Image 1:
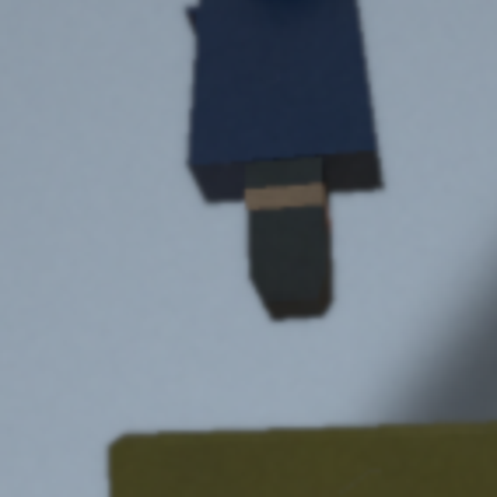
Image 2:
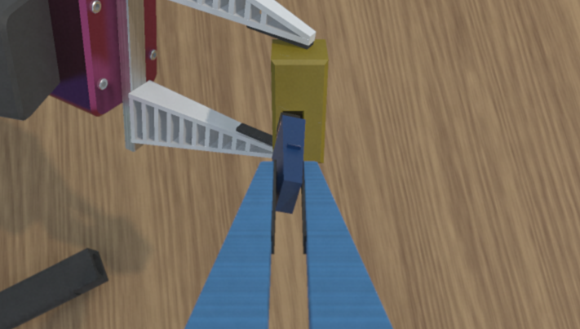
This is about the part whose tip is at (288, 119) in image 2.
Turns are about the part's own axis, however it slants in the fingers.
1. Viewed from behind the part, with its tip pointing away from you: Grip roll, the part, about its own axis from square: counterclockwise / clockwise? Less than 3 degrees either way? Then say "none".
clockwise
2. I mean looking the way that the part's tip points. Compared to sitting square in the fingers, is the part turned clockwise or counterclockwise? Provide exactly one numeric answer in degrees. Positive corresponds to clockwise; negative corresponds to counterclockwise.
13
